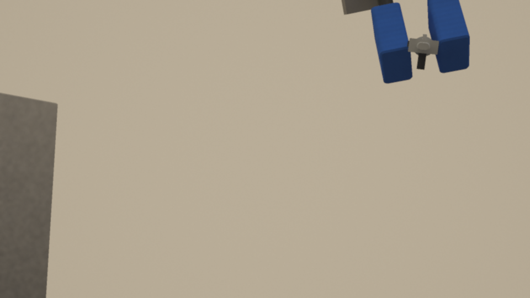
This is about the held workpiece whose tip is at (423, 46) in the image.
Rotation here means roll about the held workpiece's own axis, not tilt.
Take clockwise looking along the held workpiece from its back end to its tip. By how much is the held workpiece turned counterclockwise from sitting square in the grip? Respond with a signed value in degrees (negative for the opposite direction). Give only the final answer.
+17

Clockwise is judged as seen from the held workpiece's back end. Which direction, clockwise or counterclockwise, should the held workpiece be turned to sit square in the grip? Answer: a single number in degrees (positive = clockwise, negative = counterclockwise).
+17

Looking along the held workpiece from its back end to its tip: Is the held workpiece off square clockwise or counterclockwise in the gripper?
counterclockwise

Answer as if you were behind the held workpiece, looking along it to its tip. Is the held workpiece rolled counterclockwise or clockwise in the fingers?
counterclockwise
